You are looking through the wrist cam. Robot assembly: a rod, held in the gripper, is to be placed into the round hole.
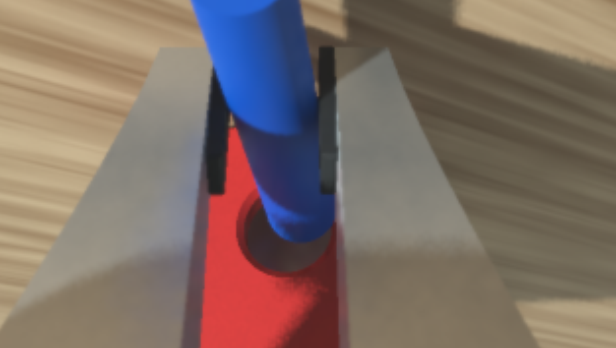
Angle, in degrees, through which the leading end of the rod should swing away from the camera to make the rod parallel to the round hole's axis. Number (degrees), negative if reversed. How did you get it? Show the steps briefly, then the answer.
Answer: Leading end at (302, 208)
50 mm back along its center line: (262, 58)
If it were straight, that would be at (262, 58)
The difference has a component of 0.0 px away from the camera
At about 8.09 px/mm, that's 0.0 / 8.09 = 0.0 mm
Its rear end leans asin(0.0 / 50) = 0° that way
Final answer: 0
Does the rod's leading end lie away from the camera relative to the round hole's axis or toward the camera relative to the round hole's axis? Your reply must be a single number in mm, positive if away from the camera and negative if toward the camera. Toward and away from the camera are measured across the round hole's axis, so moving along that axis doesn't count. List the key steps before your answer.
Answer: Leading end at (302, 208), round hole at (287, 225)
Gap along the axis ≈ 2.5 mm
Pushed straight in, it lands at (303, 213)
Its miss has a component of 6.0 px away from the camera
Scale that way ≈ 6.42 px/mm
Offset = 6.0 / 6.42 = 0.9 mm
Final answer: 0.9
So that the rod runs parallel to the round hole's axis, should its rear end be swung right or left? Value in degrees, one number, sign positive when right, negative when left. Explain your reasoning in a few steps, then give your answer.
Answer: Leading end at (302, 208)
50 mm back along its center line: (262, 58)
If it were straight, that would be at (262, 58)
The difference has a component of 0.0 px right
At about 9.16 px/mm, that's 0.0 / 9.16 = 0.0 mm
Its rear end leans asin(0.0 / 50) = 0° that way
Final answer: 0
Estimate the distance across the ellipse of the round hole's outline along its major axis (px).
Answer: 90
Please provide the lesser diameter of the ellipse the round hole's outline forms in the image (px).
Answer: 86
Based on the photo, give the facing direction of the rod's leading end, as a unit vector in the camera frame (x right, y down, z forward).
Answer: [0.05, 0.54, 0.84]
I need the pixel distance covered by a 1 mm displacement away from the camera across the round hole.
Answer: 6.4
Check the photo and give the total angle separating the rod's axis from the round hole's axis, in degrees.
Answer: 0
